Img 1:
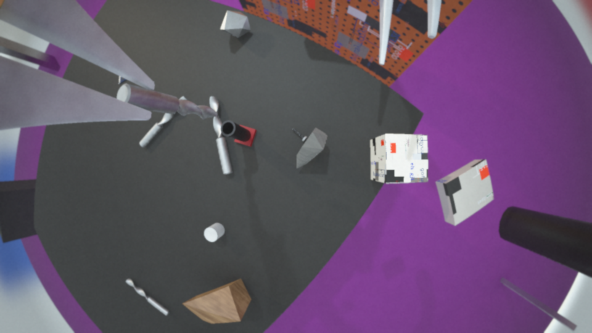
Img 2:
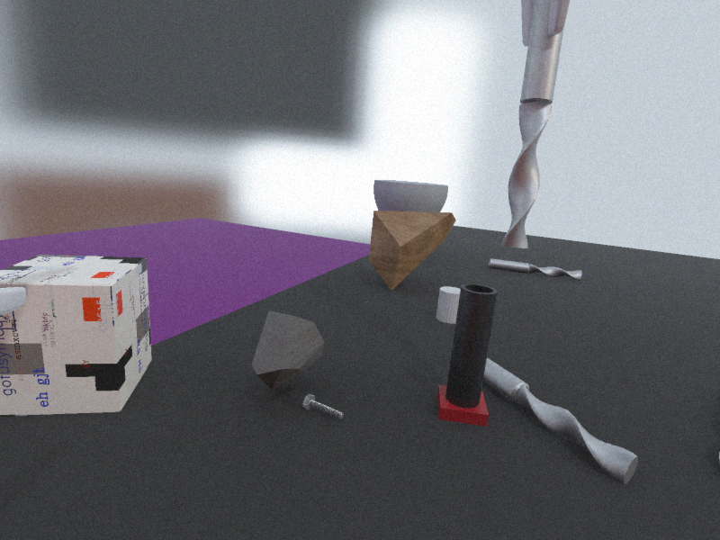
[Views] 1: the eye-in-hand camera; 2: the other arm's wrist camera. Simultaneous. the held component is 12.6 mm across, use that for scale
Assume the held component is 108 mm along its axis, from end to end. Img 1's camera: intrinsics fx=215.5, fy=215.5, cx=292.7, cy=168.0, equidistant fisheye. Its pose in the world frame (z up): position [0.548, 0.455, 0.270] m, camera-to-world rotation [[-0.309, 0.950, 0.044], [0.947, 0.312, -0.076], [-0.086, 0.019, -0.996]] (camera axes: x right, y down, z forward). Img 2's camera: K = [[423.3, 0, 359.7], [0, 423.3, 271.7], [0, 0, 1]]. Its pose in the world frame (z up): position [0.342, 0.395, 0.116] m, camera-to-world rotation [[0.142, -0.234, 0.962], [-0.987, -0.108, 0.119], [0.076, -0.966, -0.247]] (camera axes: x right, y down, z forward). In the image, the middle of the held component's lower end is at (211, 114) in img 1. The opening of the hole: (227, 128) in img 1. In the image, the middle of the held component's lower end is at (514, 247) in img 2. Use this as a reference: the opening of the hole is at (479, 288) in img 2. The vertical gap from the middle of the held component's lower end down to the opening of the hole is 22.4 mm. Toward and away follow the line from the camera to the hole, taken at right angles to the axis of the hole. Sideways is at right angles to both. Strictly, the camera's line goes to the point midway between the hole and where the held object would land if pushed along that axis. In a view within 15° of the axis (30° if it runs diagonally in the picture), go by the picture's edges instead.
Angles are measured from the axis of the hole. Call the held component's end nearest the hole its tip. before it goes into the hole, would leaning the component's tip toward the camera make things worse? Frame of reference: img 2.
yes

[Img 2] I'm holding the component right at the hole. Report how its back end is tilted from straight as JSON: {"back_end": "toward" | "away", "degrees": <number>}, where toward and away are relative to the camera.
{"back_end": "away", "degrees": 6}

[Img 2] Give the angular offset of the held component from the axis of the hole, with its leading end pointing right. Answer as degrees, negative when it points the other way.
1

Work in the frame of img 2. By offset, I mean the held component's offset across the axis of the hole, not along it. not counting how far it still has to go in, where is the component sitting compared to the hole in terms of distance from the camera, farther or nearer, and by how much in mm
nearer, 5.0 mm

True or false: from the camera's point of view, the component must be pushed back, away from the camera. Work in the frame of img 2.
True
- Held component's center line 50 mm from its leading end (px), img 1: (181, 107)
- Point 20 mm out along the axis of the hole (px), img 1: (219, 124)
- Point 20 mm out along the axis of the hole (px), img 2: (485, 246)
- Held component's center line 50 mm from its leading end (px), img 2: (532, 128)
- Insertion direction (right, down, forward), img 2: [-0.08, 0.97, 0.25]
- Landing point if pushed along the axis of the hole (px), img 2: (506, 295)
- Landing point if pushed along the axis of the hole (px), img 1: (221, 119)

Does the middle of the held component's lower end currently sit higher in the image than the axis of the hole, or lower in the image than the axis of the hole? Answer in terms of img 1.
Higher
